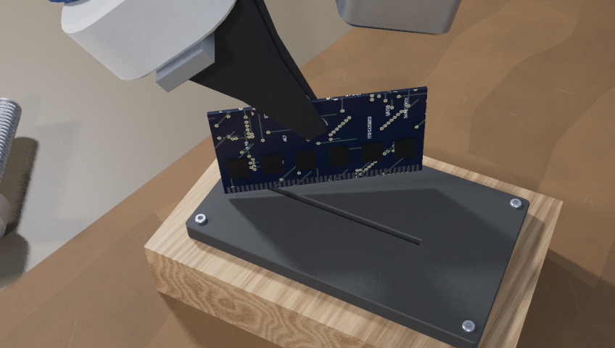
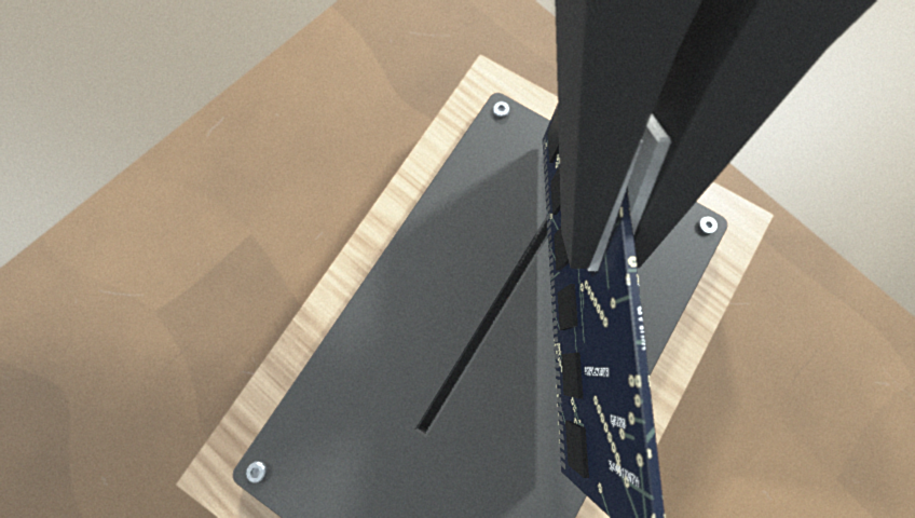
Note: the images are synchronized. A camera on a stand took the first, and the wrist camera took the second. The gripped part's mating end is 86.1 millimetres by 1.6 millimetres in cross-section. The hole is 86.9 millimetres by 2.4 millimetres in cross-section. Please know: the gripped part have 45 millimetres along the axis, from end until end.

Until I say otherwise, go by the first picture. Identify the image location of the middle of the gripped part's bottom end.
(323, 181)
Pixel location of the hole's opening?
(324, 206)
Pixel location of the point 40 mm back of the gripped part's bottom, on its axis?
(318, 110)
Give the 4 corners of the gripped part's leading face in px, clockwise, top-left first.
(229, 191), (416, 168), (417, 171), (229, 193)
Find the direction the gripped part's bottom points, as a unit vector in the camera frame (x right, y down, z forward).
[0.07, 0.70, 0.71]
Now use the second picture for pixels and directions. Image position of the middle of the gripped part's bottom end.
(553, 288)
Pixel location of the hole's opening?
(509, 287)
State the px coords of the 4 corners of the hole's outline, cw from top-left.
(581, 162), (589, 166), (428, 429), (420, 424)
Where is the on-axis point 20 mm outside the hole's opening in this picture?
(520, 275)
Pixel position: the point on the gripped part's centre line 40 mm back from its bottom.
(614, 244)
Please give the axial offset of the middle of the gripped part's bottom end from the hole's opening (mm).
4.5 mm
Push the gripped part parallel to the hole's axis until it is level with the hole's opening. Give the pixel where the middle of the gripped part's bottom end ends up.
(549, 291)
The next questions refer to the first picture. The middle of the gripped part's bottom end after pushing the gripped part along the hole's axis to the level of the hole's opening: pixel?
(323, 188)
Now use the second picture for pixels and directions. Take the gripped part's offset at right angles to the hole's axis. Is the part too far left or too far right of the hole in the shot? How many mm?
Right, 10.7 mm
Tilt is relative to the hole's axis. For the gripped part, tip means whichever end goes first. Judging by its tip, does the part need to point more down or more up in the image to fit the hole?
up
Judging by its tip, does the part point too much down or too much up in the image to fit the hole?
down
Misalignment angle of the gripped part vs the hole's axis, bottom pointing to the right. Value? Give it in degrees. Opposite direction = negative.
-2
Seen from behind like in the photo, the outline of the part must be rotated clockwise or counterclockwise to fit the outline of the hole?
clockwise
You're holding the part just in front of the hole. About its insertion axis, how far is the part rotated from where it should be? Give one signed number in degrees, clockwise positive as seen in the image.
-32°
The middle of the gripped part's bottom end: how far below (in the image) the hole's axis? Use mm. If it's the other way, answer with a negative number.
1.0
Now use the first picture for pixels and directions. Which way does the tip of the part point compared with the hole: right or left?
Right
